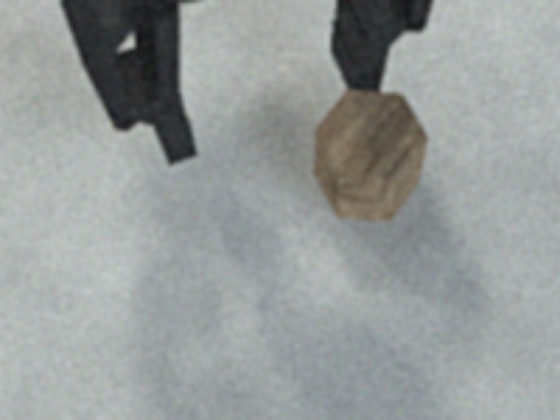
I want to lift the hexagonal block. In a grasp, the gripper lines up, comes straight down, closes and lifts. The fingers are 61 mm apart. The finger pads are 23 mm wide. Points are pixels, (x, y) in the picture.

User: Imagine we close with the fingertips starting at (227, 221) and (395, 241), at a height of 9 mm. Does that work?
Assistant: No.
